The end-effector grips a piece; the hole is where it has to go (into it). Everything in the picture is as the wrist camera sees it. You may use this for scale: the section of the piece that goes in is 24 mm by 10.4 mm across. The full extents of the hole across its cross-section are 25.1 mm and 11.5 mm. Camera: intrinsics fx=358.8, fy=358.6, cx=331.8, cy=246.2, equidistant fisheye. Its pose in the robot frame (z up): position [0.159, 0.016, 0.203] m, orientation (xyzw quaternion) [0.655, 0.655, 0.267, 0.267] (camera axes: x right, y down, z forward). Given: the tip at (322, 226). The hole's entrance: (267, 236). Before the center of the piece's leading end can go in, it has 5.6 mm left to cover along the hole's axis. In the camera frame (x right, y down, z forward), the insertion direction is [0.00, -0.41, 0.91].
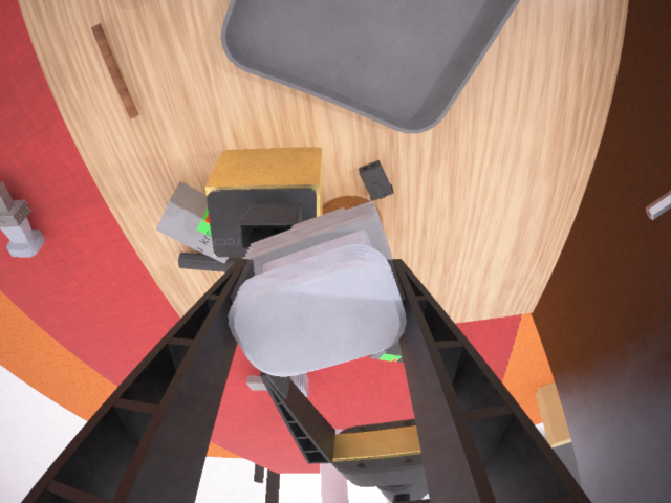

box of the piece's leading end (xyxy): [294, 207, 350, 244]
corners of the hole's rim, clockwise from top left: (240, 225), (293, 225), (294, 247), (242, 247)
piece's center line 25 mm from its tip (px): (320, 248)
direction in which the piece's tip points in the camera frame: [-0.01, -0.38, 0.92]
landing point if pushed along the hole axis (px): (322, 221)

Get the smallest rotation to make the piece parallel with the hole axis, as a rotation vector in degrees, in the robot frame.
[0, 2, 0]

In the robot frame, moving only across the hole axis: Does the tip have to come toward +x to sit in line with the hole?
yes

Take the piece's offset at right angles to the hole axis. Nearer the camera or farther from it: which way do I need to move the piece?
Farther from it.

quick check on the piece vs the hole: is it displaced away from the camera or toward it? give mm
toward the camera, 14 mm

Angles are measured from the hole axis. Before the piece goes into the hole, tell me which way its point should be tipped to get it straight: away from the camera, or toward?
Toward

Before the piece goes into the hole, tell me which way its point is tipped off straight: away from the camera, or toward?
Away

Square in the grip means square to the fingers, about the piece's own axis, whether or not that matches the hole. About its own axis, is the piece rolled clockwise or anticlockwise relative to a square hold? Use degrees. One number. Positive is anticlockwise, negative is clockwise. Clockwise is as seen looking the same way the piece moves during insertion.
20

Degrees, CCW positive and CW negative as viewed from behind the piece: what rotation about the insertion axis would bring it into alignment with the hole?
-20°

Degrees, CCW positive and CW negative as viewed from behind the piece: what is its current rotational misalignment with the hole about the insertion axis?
20°
